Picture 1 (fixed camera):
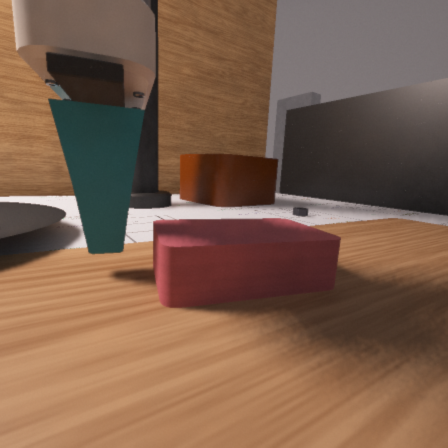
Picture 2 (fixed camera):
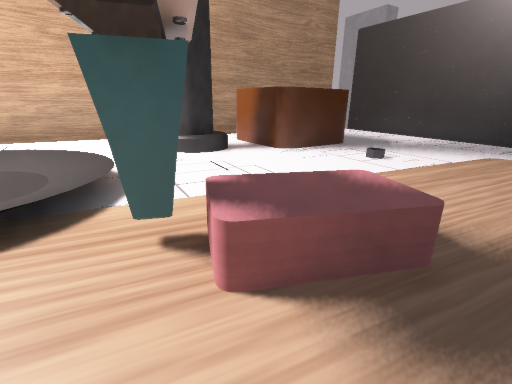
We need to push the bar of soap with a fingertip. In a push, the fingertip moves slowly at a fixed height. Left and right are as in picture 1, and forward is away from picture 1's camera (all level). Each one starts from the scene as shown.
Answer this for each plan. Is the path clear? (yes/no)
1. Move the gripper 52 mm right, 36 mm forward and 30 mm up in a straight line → no
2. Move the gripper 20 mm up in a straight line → yes
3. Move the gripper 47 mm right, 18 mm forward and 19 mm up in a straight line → no
